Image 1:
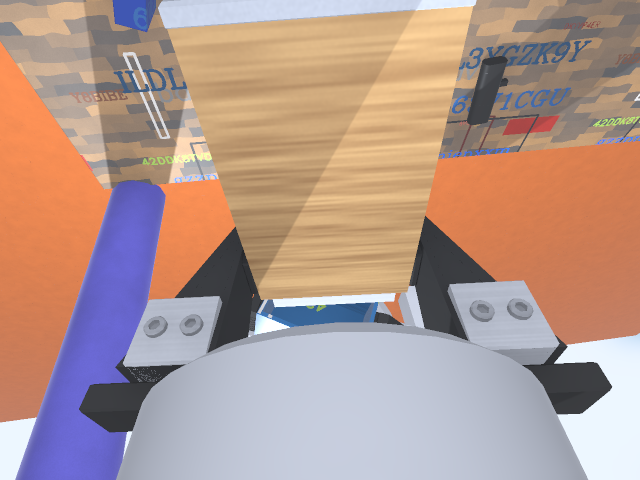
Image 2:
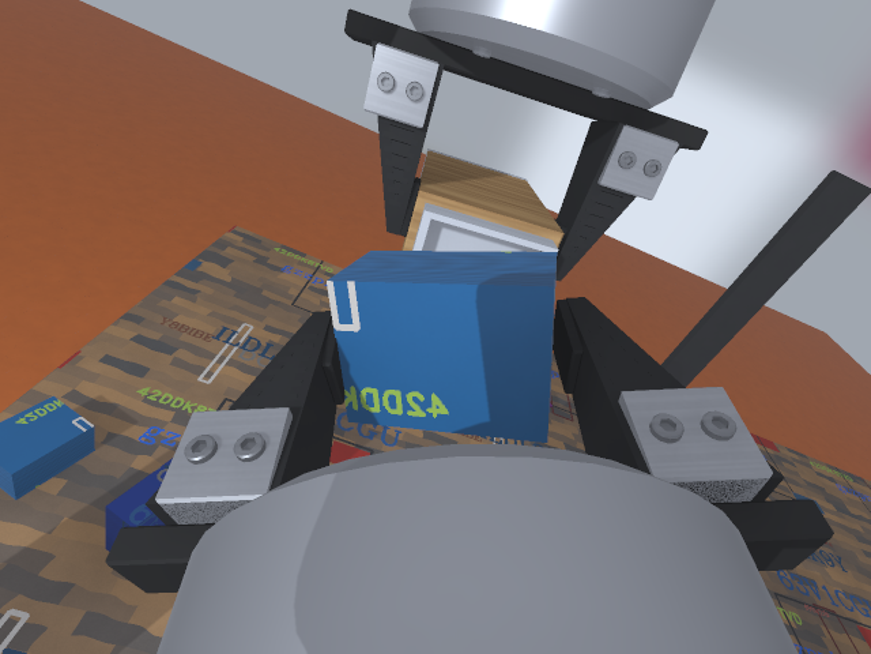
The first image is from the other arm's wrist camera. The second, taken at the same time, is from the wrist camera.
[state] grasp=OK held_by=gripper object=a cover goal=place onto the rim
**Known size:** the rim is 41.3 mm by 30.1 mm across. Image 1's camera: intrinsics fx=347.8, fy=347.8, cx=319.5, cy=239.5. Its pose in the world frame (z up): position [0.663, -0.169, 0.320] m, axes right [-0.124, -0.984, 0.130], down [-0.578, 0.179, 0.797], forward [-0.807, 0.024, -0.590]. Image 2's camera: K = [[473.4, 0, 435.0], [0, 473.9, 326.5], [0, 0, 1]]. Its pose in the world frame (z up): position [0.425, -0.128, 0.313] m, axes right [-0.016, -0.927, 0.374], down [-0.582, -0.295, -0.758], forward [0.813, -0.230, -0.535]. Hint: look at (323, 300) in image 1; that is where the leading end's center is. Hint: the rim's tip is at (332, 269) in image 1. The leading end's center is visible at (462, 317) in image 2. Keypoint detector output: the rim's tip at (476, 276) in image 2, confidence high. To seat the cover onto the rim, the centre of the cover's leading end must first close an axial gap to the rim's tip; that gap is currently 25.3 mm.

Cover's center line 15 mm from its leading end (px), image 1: (317, 318)
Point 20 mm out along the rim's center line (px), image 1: (333, 298)
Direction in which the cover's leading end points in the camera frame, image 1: [0.18, -0.67, -0.72]
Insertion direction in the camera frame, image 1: [-0.06, -0.66, -0.74]
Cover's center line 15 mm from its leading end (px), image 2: (449, 341)
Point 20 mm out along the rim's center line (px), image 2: (480, 305)
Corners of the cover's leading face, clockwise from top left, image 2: (371, 250), (557, 251), (551, 383), (384, 370)
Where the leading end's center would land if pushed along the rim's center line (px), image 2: (459, 279)
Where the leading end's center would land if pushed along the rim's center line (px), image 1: (319, 265)
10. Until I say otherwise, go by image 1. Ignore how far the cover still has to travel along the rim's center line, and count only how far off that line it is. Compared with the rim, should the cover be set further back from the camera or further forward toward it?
Further forward
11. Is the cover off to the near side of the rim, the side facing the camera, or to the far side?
far
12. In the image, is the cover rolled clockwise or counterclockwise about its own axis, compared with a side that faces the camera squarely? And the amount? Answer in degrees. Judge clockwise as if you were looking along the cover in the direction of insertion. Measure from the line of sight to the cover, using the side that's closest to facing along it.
2° counterclockwise
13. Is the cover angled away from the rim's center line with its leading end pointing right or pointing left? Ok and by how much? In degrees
14° right
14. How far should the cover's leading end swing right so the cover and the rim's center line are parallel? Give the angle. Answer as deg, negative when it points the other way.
-14
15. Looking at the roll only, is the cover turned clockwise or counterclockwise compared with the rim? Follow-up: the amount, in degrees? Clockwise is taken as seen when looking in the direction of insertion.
20° counterclockwise
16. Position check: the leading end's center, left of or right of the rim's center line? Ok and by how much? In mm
4 mm left
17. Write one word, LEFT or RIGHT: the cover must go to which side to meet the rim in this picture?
RIGHT
